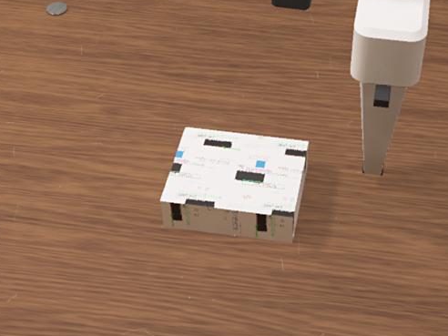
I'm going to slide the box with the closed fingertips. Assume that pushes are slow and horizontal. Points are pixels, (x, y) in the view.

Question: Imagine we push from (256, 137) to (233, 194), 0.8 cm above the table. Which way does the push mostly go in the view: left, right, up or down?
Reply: down

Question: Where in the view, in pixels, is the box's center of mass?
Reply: (237, 183)

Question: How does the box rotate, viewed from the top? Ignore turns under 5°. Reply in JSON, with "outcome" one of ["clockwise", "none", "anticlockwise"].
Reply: {"outcome": "none"}
